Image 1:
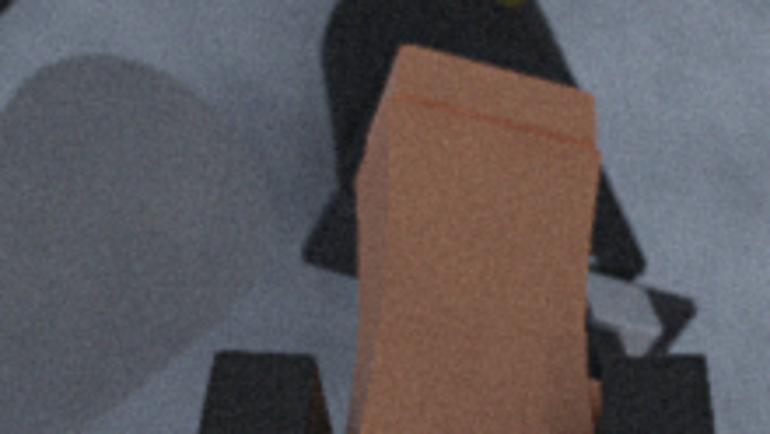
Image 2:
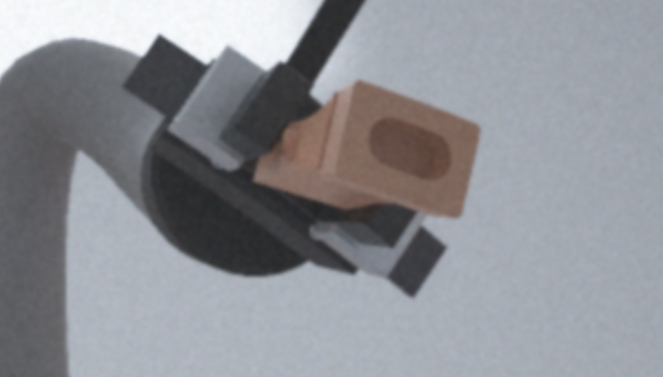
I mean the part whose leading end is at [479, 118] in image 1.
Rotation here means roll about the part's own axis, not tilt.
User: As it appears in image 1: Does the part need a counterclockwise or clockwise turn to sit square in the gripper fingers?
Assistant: Counterclockwise

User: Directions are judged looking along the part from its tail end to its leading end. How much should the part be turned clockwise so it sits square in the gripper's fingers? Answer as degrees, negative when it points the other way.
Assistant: -20

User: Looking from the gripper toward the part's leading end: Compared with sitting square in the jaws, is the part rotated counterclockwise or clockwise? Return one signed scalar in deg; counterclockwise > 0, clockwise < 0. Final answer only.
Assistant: -20

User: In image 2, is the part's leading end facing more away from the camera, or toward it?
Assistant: Toward

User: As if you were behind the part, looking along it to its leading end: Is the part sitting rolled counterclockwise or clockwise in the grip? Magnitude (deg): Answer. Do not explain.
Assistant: Clockwise, 20 degrees
